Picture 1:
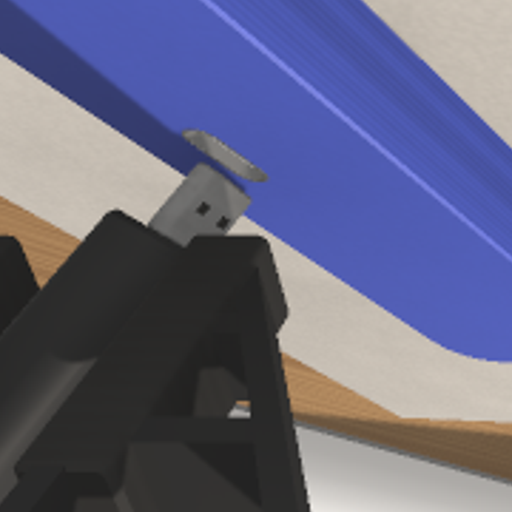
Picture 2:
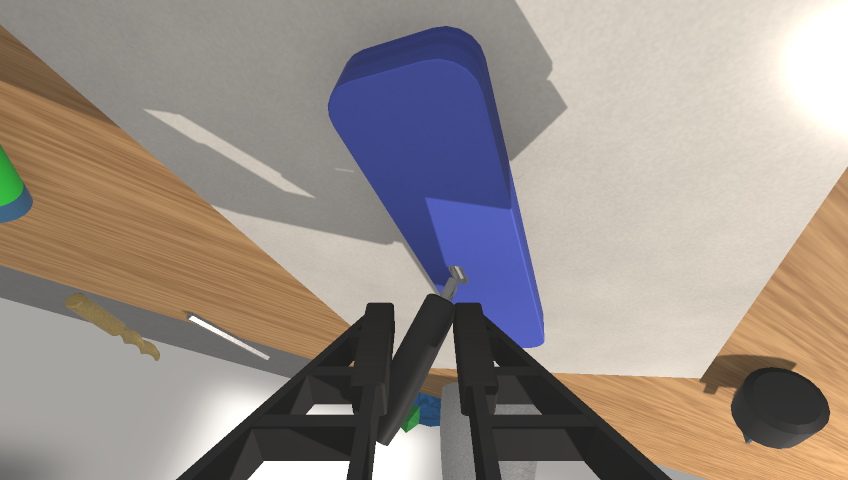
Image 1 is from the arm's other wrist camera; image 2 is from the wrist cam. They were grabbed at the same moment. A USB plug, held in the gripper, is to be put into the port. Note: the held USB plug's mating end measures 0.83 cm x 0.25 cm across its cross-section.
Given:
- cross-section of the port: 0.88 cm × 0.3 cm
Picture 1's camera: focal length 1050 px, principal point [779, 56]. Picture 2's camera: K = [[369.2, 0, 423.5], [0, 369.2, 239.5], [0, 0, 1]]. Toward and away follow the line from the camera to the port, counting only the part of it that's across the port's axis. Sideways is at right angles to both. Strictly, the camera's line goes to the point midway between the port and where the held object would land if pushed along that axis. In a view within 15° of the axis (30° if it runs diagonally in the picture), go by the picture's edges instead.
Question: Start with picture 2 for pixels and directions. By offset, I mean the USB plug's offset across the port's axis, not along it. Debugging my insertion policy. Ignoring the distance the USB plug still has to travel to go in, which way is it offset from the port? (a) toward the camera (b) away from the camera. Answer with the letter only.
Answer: b

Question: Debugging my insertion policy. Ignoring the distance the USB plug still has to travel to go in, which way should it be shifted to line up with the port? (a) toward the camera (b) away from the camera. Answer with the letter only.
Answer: a

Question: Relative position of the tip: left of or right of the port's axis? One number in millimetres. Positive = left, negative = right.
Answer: 1.2

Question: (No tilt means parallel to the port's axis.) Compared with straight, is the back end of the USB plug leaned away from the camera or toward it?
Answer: Away from the camera

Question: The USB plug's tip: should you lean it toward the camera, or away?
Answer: away

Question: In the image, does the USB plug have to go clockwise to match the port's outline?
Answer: No.

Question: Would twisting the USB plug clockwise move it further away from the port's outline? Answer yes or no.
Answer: Yes

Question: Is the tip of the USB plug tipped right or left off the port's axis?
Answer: right

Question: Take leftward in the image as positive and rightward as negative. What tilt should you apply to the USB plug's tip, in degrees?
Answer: 19.2°
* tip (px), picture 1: [227, 181]
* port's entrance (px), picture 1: [226, 156]
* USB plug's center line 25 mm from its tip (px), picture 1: [26, 425]
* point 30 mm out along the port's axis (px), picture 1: [50, 494]
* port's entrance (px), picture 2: [458, 274]
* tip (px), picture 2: [453, 283]
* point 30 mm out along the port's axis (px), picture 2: [446, 393]
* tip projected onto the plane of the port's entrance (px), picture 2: [453, 281]
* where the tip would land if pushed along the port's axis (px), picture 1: [231, 173]
